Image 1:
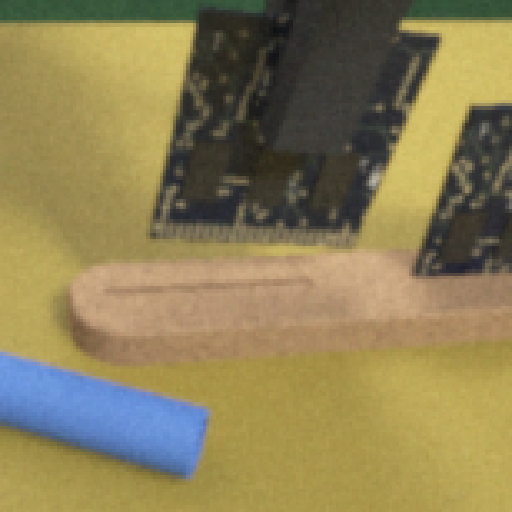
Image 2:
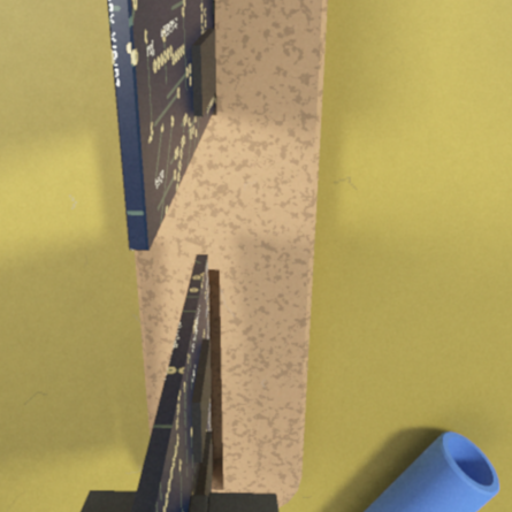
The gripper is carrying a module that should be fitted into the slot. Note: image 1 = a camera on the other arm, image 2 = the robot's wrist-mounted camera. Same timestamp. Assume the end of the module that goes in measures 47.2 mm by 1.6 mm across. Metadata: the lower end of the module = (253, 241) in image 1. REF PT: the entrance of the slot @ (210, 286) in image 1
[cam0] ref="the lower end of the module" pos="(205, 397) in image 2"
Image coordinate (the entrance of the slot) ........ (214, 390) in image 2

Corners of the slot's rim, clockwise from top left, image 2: (203, 269), (219, 269), (223, 490), (210, 489)
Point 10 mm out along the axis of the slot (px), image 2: (206, 434)
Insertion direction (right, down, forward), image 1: [-0.05, 0.79, 0.61]
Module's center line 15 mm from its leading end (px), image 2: (194, 472)
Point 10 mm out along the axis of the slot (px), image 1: (216, 246)
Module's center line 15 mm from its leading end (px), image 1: (274, 179)
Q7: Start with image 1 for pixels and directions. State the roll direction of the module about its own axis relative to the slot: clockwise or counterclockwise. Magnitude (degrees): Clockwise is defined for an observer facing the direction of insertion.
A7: Counterclockwise, 0.1°
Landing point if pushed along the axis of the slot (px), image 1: (245, 284)
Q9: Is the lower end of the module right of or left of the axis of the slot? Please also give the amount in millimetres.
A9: Right, 8 mm
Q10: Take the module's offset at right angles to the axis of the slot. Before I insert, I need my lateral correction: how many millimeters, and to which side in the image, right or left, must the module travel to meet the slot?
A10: 8 mm, left
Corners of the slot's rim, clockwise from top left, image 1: (103, 288), (309, 277), (313, 283), (105, 295)
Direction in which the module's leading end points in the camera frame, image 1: [-0.16, 0.76, 0.63]
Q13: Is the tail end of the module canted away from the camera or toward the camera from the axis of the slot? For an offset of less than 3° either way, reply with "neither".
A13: neither
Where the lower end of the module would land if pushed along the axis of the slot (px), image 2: (214, 351)
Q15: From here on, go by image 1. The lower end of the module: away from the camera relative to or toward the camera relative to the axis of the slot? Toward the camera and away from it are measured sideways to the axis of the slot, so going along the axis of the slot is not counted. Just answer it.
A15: Away
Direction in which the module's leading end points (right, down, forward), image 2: [0.01, -0.31, 0.95]
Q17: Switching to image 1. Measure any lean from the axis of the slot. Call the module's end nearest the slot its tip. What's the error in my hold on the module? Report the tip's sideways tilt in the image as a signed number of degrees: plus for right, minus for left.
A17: -6.4°
